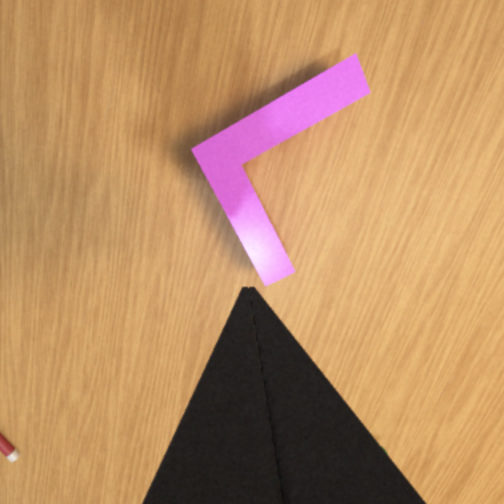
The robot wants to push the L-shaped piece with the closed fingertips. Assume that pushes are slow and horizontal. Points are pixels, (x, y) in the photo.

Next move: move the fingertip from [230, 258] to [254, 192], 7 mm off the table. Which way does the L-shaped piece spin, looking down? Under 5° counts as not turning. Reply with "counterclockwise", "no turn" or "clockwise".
counterclockwise
